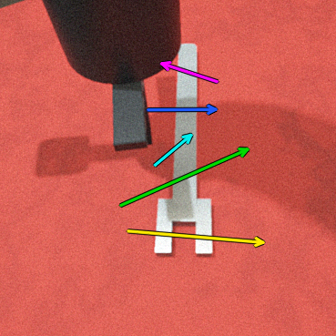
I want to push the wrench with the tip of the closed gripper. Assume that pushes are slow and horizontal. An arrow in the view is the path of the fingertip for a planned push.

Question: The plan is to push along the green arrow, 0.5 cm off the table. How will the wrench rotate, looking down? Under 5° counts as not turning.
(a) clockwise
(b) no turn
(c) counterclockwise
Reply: c
